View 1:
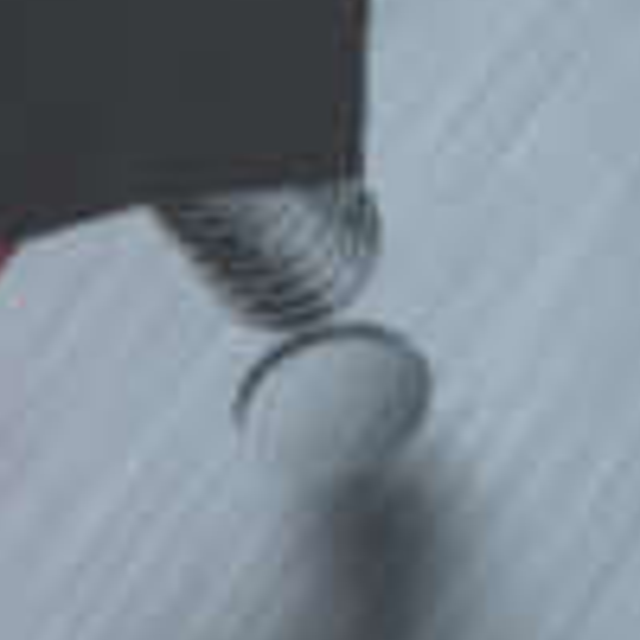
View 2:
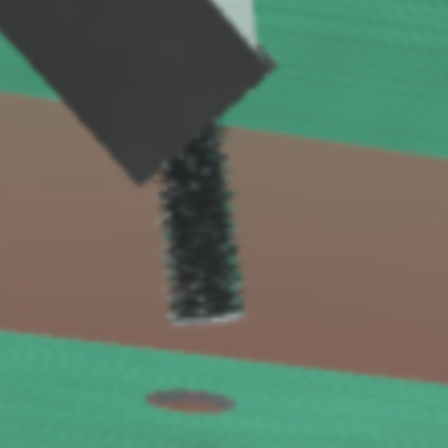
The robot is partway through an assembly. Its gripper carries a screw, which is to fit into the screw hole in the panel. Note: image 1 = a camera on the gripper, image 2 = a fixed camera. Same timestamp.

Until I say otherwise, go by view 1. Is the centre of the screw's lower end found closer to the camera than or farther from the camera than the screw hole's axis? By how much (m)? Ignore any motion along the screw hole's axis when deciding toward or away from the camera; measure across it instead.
0.001 m farther
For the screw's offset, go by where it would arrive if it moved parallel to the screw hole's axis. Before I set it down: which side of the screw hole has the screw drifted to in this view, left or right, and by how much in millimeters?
Right, 1 millimeter
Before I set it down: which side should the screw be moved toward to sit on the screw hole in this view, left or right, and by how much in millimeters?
Left, 1 millimeter
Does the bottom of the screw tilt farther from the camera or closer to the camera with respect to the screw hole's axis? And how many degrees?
4 degrees farther
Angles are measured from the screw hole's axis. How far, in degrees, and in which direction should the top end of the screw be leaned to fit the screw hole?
11° to the right
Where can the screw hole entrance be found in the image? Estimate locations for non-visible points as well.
[332, 399]
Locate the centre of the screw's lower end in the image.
[300, 257]
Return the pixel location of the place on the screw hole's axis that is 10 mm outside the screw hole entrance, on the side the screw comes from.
[291, 278]
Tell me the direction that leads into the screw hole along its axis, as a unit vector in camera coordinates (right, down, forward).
[0.26, 0.71, 0.66]
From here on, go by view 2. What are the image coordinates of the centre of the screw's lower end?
[207, 319]
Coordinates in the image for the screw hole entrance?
[191, 401]
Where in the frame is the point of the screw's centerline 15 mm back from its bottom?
[195, 193]
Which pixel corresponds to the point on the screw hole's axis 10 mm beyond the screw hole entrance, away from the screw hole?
[196, 319]
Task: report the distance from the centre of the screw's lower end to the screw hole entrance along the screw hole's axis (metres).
0.010
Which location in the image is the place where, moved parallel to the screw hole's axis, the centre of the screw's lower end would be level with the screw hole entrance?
[201, 402]
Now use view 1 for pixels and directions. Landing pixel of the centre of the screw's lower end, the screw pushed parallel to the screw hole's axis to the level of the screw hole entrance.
[342, 381]
